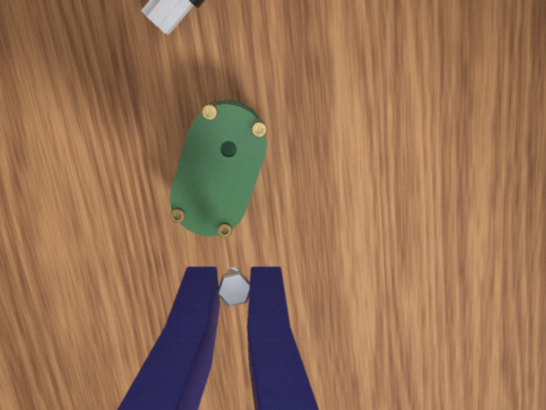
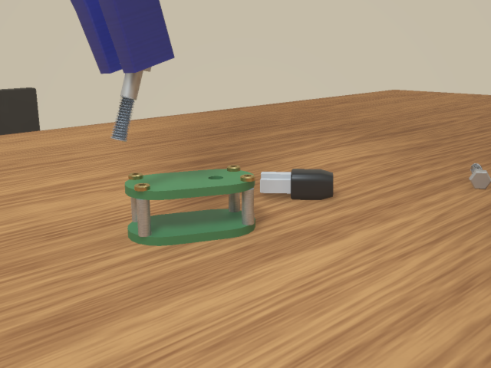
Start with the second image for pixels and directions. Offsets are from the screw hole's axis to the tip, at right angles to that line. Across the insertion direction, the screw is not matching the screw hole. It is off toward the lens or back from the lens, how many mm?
Toward the lens, 22.4 mm.
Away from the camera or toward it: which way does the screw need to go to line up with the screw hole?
away
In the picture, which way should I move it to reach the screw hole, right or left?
right
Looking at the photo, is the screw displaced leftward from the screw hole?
Yes
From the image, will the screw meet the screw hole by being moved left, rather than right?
No
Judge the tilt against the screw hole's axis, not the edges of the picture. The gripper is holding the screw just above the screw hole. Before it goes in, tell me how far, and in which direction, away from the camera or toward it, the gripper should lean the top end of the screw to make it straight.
6 degrees, toward the camera
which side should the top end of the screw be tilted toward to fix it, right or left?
left
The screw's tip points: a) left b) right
a
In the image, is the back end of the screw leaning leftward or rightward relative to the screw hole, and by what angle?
Rightward, 16°
